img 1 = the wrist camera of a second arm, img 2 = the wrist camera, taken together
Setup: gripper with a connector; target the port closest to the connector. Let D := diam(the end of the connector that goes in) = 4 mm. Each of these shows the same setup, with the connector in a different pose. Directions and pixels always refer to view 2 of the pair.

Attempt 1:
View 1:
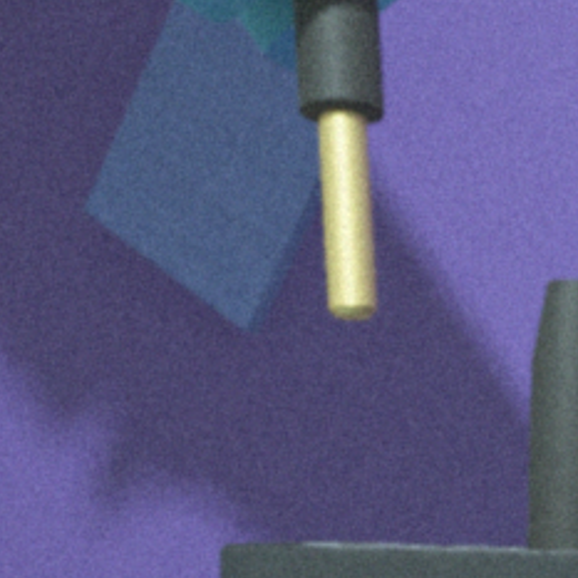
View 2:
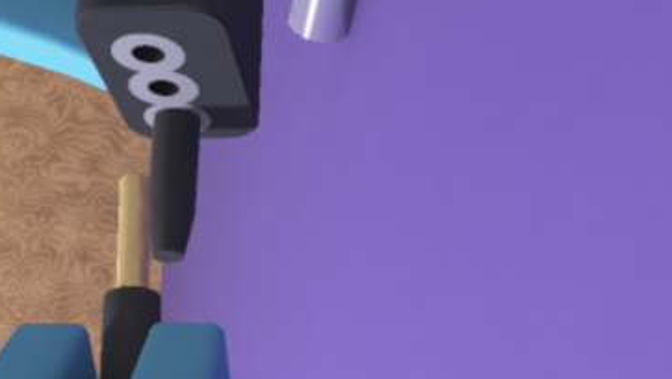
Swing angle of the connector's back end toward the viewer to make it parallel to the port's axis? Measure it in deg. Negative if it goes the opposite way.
-7

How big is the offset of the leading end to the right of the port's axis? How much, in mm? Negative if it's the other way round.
-0.3
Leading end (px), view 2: (136, 177)

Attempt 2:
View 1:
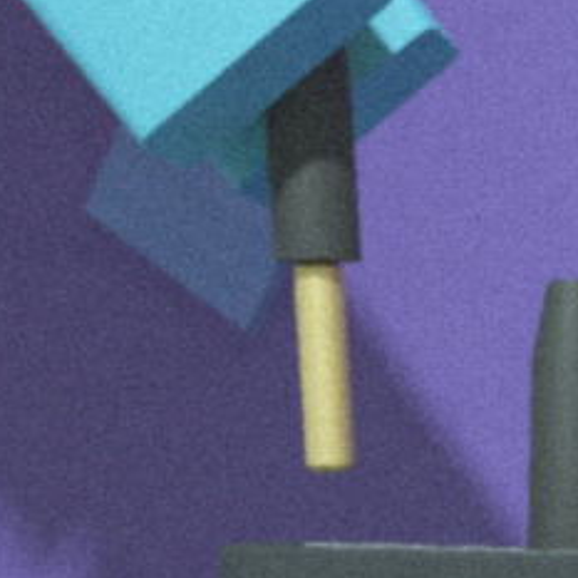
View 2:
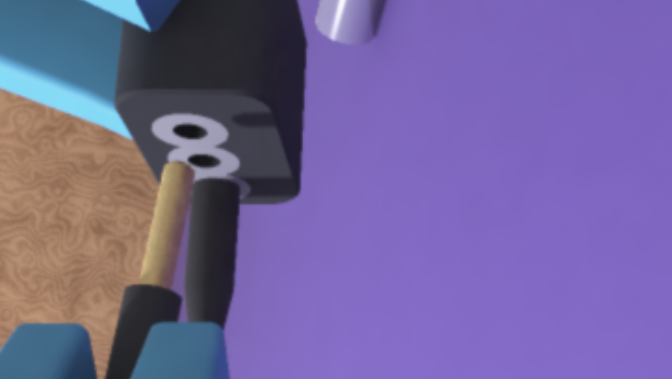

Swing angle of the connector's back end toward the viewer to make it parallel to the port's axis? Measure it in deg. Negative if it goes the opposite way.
-1

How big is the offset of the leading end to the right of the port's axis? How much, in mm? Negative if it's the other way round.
-0.8
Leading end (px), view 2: (180, 165)

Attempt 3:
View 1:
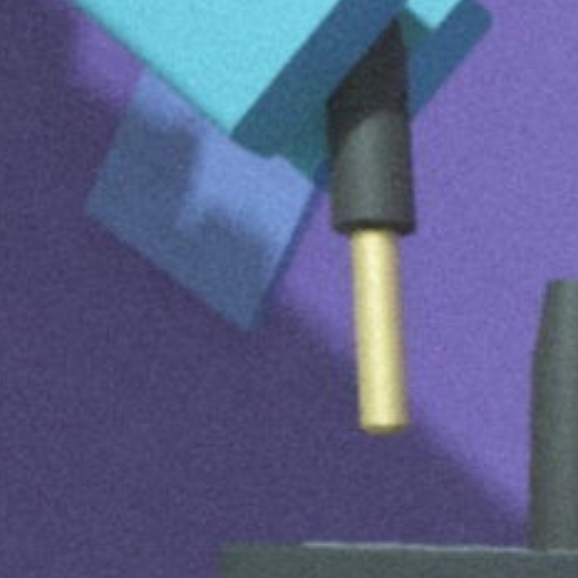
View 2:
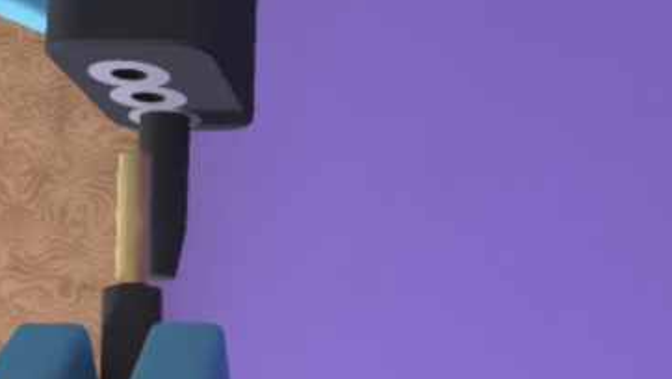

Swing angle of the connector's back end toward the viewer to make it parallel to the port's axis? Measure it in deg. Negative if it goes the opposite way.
-6

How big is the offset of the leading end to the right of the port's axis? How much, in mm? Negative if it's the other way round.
1.1
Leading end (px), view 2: (135, 153)
